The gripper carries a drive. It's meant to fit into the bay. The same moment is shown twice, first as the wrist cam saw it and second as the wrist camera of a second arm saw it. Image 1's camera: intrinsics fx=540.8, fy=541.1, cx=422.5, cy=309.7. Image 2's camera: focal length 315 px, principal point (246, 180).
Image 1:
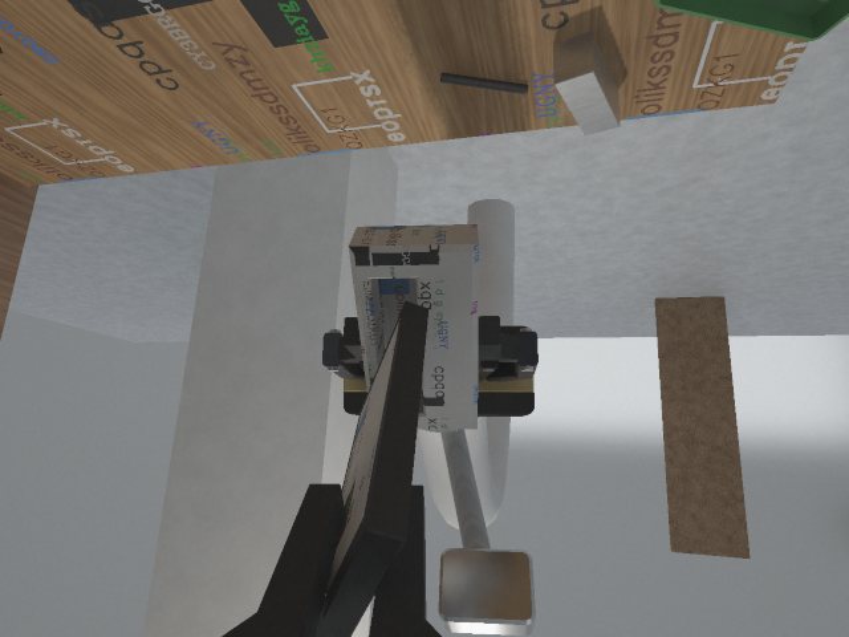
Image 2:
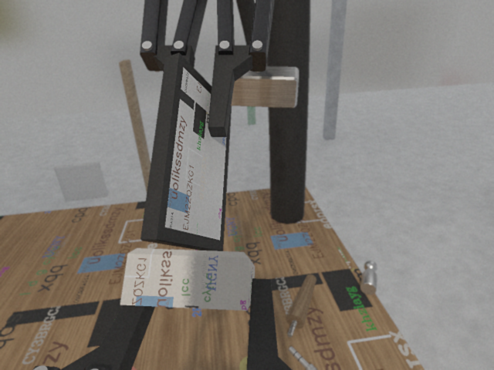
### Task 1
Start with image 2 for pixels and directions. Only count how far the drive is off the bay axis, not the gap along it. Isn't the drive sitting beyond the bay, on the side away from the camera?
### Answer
No
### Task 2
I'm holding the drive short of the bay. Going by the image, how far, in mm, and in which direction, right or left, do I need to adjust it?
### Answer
2.1 mm, right
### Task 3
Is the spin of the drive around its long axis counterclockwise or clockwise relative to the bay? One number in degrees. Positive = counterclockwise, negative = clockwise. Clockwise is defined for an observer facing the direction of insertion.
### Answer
-23
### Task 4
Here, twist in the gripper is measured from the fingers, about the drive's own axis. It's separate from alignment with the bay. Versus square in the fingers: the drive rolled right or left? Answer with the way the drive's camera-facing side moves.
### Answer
left
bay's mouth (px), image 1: (399, 352)
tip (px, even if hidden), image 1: (392, 362)
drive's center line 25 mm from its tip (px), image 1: (382, 419)
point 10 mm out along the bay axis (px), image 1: (395, 372)
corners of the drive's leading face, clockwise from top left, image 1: (406, 301), (427, 308), (380, 415), (362, 410)
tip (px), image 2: (187, 247)
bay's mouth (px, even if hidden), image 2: (191, 256)
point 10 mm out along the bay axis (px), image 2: (194, 231)
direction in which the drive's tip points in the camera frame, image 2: [-0.04, 0.95, -0.30]
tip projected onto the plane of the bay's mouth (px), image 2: (186, 255)
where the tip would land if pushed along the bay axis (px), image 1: (393, 356)
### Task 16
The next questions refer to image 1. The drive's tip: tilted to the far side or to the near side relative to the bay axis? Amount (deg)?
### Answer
0 deg
